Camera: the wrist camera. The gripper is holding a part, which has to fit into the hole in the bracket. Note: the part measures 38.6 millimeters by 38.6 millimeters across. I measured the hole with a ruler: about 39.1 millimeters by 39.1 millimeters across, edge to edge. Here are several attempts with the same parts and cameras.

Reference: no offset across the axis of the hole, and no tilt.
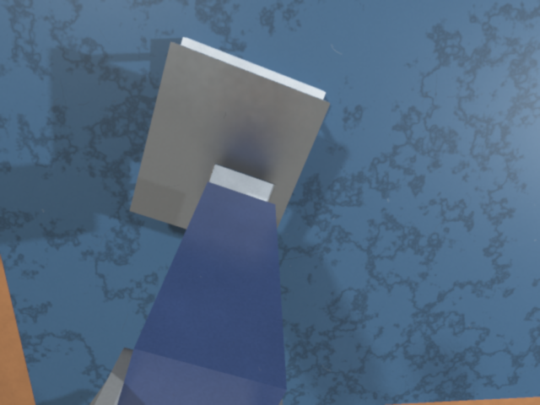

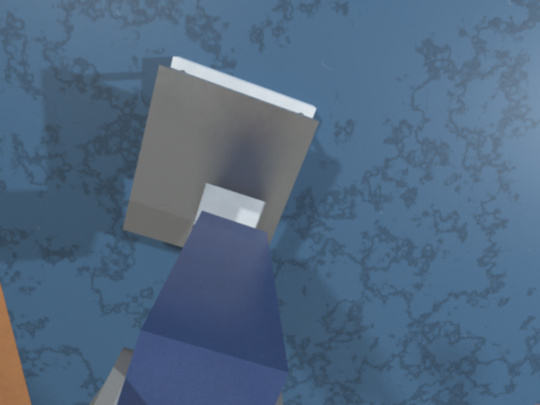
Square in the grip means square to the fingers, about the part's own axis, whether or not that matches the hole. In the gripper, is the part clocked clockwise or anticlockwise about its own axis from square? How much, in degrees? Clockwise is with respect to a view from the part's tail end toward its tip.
0°
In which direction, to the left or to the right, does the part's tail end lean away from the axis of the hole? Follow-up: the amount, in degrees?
0°
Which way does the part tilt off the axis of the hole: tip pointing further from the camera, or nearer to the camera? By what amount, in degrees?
Further, 10°
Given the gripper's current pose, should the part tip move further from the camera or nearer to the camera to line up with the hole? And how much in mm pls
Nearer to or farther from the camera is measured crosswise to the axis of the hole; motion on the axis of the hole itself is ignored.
Nearer, 6 mm
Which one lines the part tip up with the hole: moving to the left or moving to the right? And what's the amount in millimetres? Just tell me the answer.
Left, 2 mm
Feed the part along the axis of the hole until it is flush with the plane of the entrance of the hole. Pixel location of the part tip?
[228, 229]
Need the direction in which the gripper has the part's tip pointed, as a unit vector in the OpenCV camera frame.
[-0.04, -0.22, 0.97]
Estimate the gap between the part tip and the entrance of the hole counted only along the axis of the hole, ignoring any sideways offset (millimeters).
29 mm

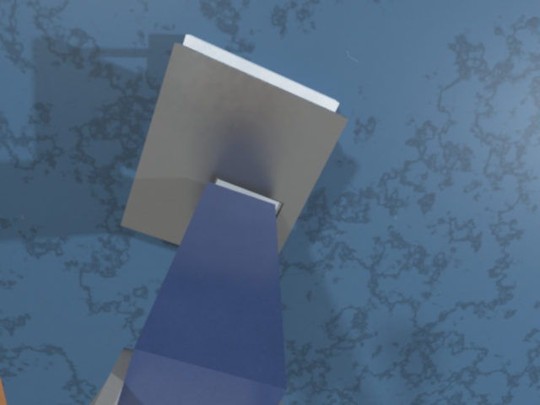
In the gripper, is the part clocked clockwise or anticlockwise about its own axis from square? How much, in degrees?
0°
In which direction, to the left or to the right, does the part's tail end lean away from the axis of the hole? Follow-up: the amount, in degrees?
Left, 2°
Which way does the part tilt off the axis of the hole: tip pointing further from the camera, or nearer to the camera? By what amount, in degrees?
Further, 2°
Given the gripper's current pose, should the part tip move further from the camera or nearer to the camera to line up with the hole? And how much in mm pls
Further, 2 mm
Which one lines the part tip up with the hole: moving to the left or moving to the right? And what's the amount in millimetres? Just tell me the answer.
Right, 4 mm
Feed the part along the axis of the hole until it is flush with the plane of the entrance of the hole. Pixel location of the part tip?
[231, 216]
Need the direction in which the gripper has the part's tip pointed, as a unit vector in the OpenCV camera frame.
[0.00, -0.38, 0.92]
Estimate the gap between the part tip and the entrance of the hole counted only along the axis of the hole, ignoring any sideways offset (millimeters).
8 mm

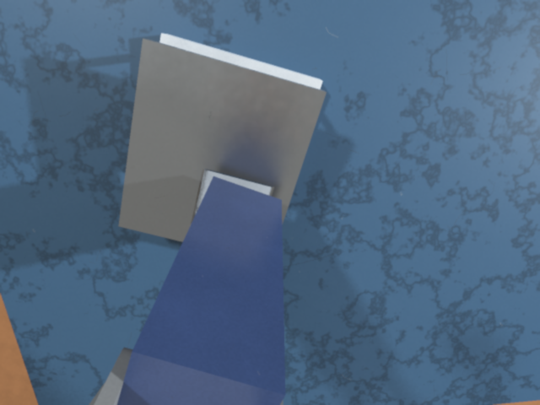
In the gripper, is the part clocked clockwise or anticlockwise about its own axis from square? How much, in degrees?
0°
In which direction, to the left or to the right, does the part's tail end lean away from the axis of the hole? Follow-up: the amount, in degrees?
Left, 1°
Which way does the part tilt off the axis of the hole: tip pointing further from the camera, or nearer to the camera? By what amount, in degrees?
Nearer, 1°
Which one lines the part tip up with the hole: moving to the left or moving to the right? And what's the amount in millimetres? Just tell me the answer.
Left, 4 mm
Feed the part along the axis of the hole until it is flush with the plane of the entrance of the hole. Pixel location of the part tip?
[238, 210]
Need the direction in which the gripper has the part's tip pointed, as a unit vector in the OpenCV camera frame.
[0.03, -0.41, 0.91]
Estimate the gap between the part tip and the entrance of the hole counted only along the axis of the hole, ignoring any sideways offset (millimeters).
10 mm

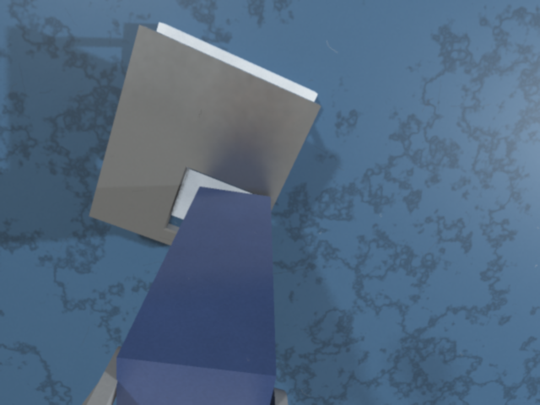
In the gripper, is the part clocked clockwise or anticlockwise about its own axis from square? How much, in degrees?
Anticlockwise, 11°
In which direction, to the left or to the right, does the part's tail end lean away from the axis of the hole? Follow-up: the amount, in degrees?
0°
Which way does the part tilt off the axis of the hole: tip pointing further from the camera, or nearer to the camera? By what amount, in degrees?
0°
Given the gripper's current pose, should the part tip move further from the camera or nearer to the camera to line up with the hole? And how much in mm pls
Nearer, 2 mm
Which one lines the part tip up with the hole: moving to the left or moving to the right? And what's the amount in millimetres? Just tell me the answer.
Left, 13 mm
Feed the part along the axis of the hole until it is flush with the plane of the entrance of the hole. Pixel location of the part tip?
[231, 220]
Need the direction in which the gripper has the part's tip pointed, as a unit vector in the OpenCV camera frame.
[0.00, -0.38, 0.92]
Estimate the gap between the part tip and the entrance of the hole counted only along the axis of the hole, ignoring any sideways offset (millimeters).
3 mm
